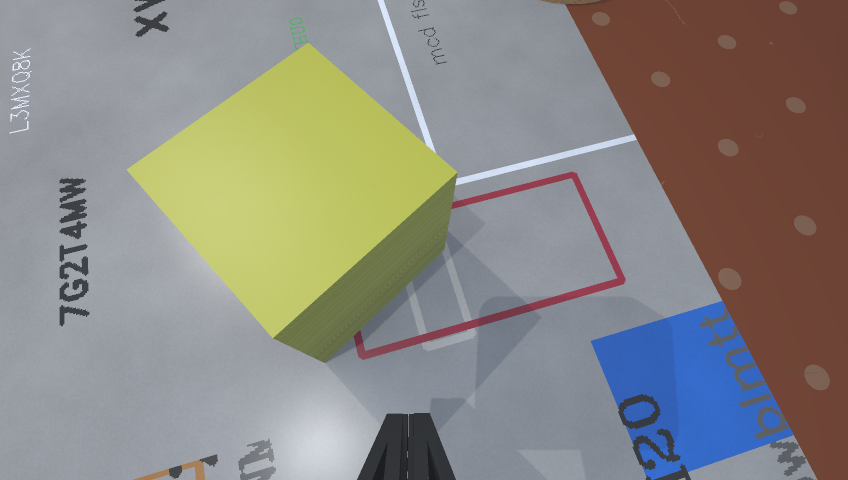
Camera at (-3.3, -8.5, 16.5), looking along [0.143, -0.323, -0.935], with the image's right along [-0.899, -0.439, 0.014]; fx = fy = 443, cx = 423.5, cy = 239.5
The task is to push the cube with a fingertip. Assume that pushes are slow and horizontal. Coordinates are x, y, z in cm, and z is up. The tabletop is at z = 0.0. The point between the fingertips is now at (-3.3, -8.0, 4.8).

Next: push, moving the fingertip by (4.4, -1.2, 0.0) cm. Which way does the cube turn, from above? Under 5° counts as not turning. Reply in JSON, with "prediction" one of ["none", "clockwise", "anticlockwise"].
{"prediction": "clockwise"}

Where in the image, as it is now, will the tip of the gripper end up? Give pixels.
(281, 302)

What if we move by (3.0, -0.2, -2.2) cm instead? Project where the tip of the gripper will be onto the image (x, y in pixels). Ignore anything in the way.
(323, 366)
